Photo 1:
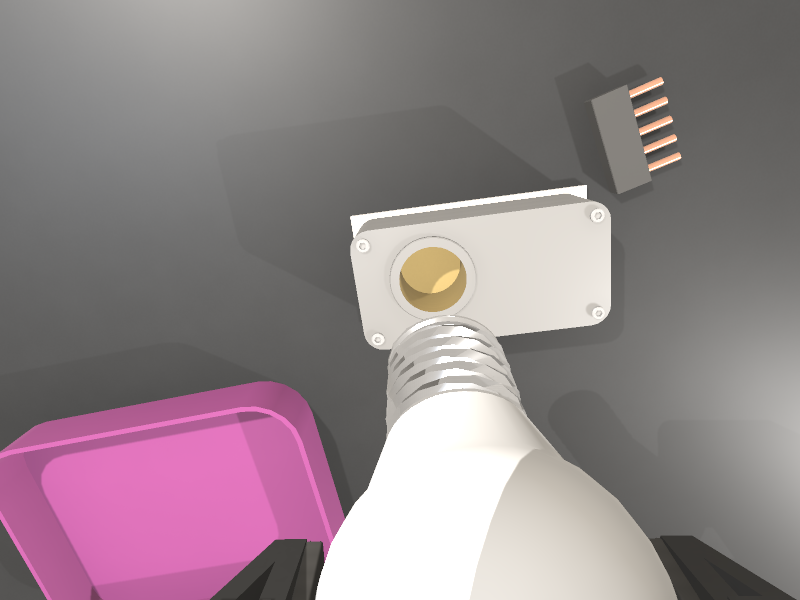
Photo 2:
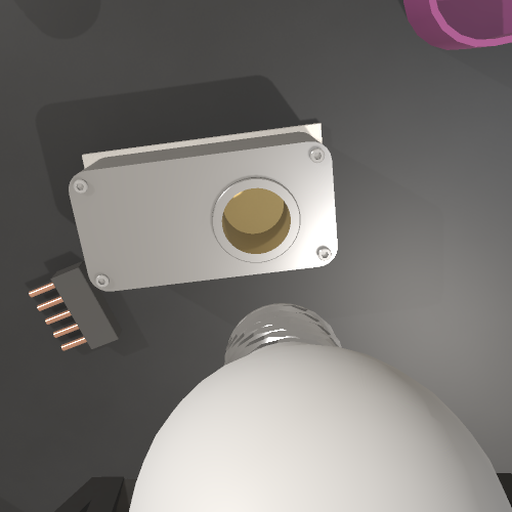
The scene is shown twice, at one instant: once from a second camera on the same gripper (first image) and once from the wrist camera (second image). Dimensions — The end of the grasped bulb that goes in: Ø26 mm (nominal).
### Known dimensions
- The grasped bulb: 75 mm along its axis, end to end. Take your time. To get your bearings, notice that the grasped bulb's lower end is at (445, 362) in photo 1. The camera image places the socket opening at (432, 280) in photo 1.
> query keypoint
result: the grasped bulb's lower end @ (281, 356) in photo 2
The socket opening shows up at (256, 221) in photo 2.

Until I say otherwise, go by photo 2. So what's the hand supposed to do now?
Tilt the grasped bulb's tail end 11° further from the camera, pivoting on its leading end. Shift the grasped bulb 5 mm nearer to the camera. Then slide it straight in.
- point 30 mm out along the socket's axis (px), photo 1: (437, 303)
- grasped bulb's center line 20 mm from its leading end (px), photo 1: (456, 426)
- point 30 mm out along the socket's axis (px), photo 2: (260, 247)
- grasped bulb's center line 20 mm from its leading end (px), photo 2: (289, 397)
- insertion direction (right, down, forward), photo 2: [0.01, -0.31, 0.95]
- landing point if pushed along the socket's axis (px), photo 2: (259, 234)
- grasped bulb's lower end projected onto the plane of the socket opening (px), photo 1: (429, 267)
